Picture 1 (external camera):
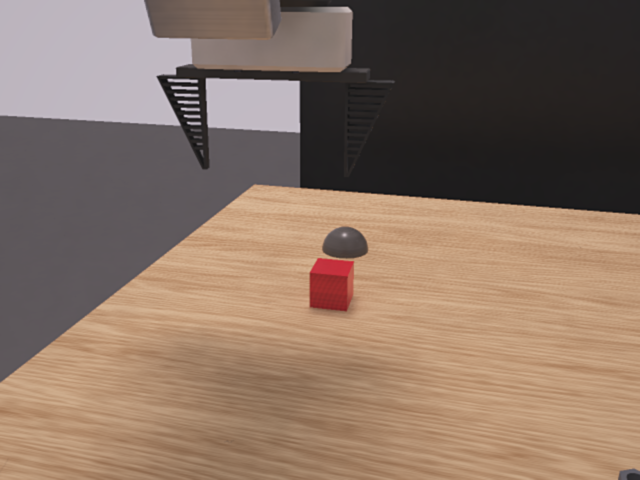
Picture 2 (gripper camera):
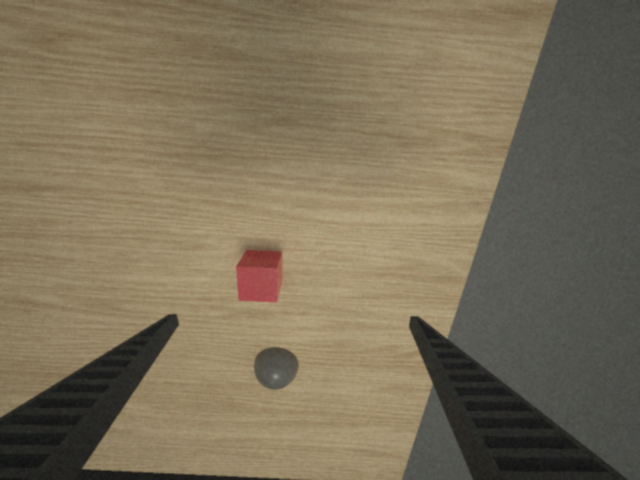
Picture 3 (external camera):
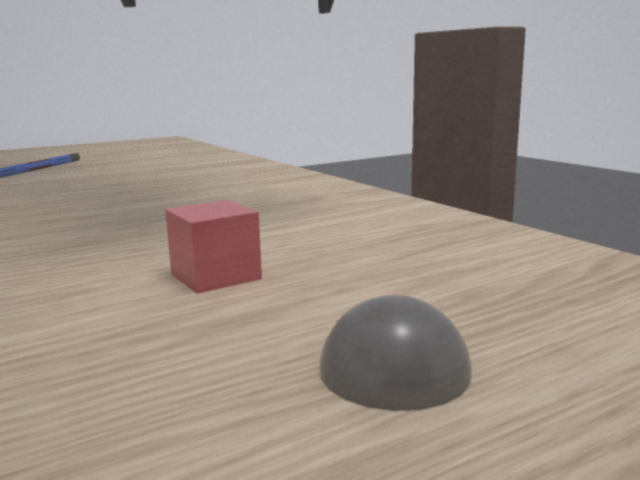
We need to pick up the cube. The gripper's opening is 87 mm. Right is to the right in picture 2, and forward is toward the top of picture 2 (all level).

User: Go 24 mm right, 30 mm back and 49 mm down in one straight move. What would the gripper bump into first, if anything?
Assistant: Nothing
